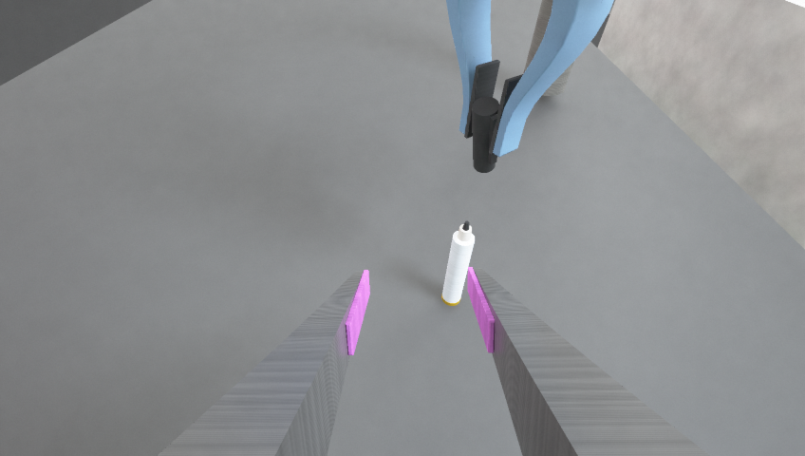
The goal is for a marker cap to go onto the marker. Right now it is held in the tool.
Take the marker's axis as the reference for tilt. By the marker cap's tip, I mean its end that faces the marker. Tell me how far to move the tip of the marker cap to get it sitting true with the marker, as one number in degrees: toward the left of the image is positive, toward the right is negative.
7.1°
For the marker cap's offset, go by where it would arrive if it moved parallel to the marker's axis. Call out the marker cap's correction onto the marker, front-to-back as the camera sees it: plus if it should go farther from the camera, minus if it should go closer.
-17.5 mm
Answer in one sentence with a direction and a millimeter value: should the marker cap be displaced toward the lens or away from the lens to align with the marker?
It should be displaced 17.5 mm toward the lens.
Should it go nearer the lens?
Yes
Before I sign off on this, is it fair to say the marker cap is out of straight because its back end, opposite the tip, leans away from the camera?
No
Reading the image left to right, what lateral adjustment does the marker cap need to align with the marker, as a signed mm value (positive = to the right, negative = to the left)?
-2.6 mm
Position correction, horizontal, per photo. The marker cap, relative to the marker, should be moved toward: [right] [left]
Left
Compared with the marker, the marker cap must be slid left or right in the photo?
Left
